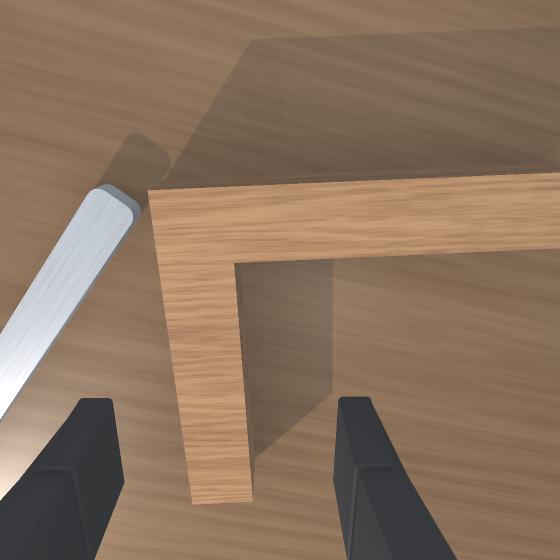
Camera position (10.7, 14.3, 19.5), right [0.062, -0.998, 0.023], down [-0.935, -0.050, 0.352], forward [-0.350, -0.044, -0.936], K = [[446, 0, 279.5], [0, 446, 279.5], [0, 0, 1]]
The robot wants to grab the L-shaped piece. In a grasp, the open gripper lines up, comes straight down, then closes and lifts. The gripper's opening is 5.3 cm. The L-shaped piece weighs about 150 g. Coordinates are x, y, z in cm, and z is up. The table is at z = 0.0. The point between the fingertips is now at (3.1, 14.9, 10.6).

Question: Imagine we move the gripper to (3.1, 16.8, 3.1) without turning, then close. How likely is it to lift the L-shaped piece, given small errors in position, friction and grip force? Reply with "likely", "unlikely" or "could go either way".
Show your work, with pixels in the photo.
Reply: Open fingertips: (130, 310) and (263, 310)
Their height above the table: 3.1 cm
Way in: clear.
Between the pads: nothing. They close 0.2 cm short of it.
Answer: unlikely

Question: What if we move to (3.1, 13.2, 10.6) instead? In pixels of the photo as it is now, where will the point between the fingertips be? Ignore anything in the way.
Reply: (299, 443)

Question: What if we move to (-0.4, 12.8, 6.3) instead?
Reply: (293, 440)

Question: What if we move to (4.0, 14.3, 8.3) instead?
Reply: (259, 360)

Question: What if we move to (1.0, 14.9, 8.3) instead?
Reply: (232, 445)

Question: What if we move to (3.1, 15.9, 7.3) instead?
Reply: (206, 368)

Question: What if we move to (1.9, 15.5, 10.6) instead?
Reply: (206, 476)
